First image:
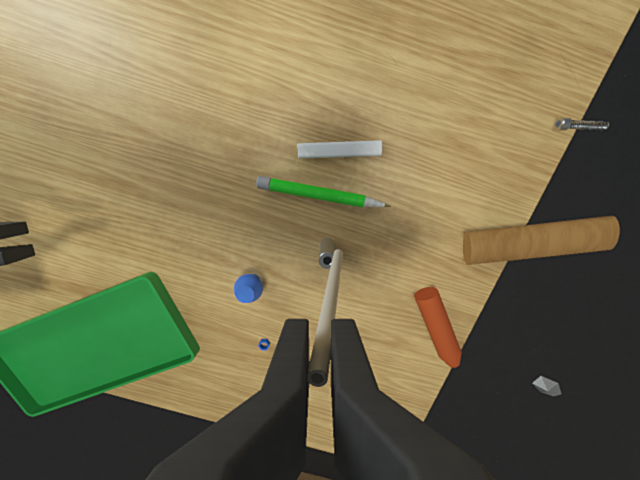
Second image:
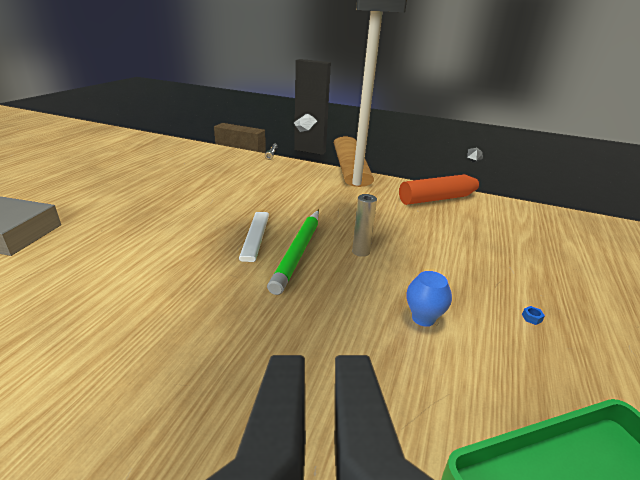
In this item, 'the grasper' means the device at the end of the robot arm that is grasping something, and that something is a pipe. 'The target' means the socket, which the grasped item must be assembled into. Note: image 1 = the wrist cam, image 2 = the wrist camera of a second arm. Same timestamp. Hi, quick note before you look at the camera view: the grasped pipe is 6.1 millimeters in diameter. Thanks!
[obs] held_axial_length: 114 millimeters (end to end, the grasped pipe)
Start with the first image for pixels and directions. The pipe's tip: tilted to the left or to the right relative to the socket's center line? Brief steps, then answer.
Tip at (338, 253)
50 mm back along its center line: (333, 283)
If it were straight, that would be at (342, 283)
The difference has a component of 9.4 px to the left
At about 1.98 px/mm, that's 9.4 / 1.98 = 4.7 mm
Its back end leans asin(4.7 / 50) = 5° that way, so its tip points to the right
Answer: right

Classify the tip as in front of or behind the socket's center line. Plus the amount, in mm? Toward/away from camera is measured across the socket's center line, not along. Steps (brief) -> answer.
The first image: tip at (338, 253), socket at (327, 260)
The second image: tip at (356, 183), socket at (367, 197)
Let g be the gap along the axis, d the offset away from the first image's camera, and s the offset to the right in the first image
s ≈ 7.9 mm
In the first image it looks -4.8 mm out along the axis: 0.33 g + 0.94 d - 0.06 s = -4.8
In the second image it looks 8.8 mm out along the axis: 0.91 g + 0.07 d + 0.41 s = 8.8
Solving: g = 6.6 mm, d = -6.9 mm
Answer: in front, 6.9 mm
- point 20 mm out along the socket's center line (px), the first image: (327, 271)
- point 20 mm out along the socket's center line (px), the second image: (370, 169)
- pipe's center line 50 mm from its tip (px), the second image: (365, 108)
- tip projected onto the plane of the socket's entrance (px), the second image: (355, 192)
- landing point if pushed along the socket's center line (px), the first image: (337, 250)

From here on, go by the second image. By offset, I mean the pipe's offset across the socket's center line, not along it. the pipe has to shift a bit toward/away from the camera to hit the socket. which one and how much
toward, 6.7 mm
